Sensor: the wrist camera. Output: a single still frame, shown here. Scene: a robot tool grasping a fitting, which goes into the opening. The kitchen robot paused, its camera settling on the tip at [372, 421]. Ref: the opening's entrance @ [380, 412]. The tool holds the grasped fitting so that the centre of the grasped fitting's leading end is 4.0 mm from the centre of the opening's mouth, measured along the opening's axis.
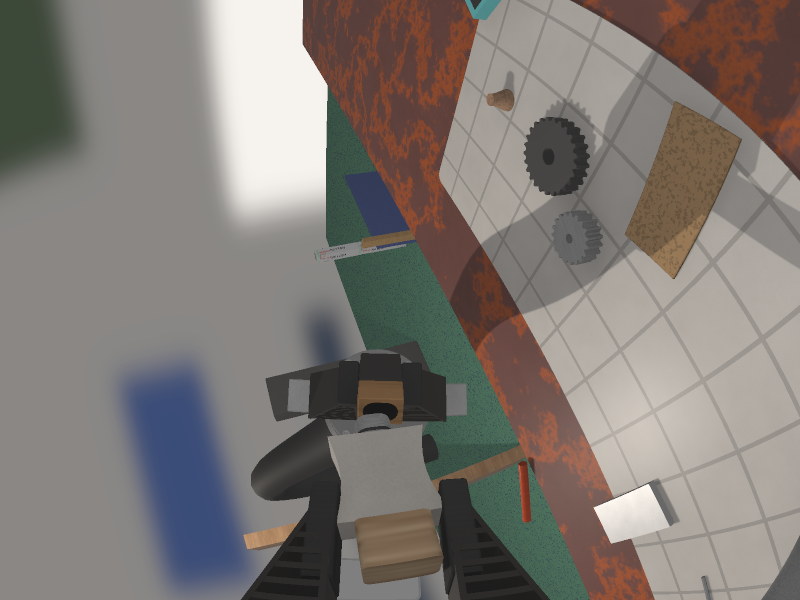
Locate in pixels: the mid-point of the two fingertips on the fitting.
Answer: [389, 496]
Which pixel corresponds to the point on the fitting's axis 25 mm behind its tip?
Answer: [383, 478]
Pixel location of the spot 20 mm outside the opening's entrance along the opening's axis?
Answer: [380, 451]
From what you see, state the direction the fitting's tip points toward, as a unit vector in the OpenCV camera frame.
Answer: [-0.17, -0.54, 0.82]
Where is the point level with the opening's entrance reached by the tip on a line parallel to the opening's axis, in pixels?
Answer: [372, 414]
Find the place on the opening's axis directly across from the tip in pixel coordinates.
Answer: [380, 419]
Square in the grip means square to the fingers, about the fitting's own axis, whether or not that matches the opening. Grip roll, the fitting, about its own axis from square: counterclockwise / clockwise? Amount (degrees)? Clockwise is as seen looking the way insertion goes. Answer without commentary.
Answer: 0 degrees
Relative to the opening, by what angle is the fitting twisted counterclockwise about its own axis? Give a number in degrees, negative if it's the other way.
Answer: +3
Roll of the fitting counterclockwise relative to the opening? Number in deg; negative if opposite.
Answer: +3
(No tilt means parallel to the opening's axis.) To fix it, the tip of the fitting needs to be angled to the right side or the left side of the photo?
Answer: It needs to be angled to the right side.
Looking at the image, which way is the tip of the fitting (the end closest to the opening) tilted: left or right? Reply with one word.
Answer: left
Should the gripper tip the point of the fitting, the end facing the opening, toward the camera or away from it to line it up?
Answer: Away from it
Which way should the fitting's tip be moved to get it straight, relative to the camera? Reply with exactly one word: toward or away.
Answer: away
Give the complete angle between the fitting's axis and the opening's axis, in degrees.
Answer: 11
